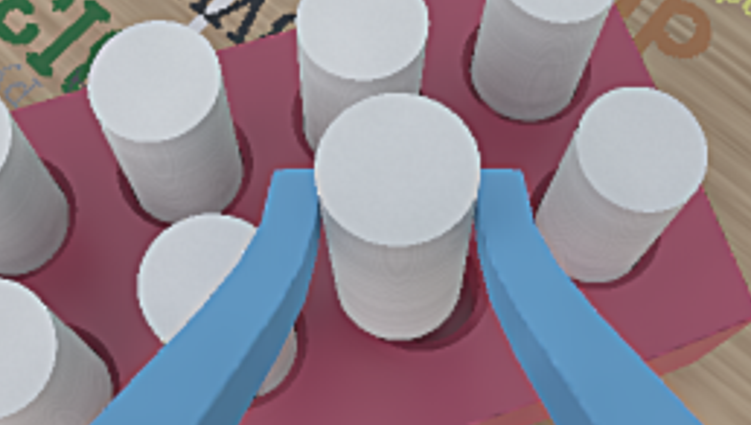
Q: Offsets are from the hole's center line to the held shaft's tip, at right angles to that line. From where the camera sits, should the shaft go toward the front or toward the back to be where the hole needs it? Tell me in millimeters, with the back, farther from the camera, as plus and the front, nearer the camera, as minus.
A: +3.1 mm
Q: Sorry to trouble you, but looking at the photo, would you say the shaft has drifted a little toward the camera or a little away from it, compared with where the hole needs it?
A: toward
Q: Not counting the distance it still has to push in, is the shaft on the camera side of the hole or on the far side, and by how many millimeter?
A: On the camera side, 3.1 mm.
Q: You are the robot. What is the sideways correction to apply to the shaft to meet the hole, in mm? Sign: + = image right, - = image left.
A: +3.8 mm
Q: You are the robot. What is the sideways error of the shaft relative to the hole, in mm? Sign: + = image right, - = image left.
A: -3.8 mm
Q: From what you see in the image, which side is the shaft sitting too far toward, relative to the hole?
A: The left
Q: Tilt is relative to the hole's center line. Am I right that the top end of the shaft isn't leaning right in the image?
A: Yes
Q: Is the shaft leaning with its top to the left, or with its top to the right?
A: Top to the left
